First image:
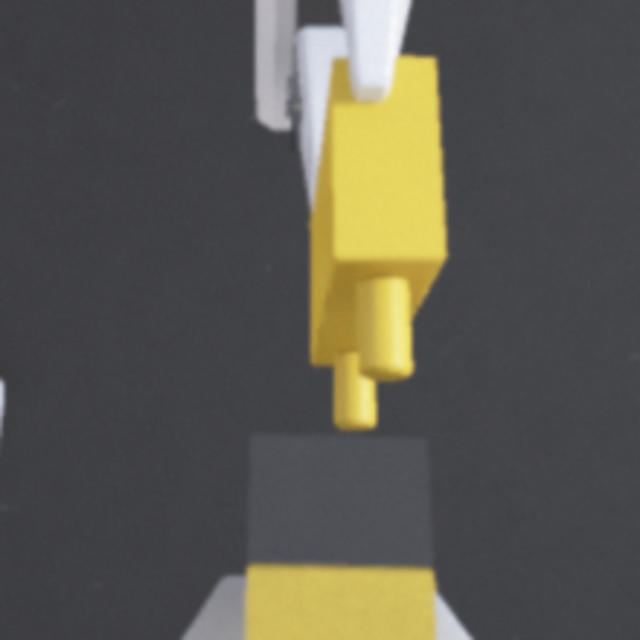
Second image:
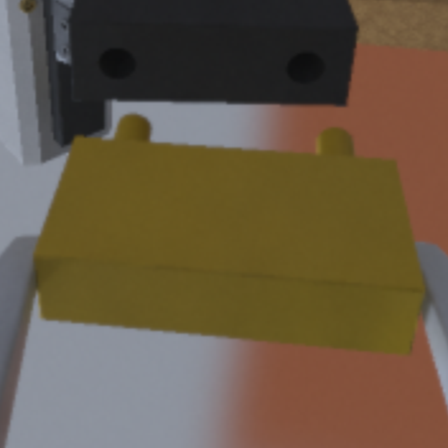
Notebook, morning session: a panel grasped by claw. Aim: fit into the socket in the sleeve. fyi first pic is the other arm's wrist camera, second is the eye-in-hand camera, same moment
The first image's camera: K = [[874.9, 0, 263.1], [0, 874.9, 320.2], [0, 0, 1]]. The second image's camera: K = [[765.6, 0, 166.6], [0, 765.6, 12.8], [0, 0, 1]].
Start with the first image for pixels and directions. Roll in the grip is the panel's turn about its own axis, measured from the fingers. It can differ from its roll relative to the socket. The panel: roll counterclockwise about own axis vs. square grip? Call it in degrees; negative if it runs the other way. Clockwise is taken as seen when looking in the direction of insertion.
0.0
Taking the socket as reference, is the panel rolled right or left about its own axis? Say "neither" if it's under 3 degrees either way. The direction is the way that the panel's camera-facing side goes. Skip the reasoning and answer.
neither
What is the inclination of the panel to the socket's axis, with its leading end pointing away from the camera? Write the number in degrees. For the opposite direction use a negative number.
5.2
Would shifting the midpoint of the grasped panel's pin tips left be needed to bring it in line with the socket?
yes
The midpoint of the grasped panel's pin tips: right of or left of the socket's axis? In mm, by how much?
6.3 mm right
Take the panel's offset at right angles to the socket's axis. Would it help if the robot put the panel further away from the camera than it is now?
No
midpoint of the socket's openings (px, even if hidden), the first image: (324, 485)
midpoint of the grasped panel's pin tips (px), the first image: (367, 405)
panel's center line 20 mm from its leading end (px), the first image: (364, 277)
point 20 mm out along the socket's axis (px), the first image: (324, 349)
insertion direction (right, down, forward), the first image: [-0.02, 0.93, -0.37]
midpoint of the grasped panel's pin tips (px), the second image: (233, 132)
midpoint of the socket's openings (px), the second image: (211, 66)
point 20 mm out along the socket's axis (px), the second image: (214, 127)
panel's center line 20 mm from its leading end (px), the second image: (228, 205)
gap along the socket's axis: 12.9 mm
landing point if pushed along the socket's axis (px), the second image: (230, 93)
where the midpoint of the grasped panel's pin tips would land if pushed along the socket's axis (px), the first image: (369, 492)
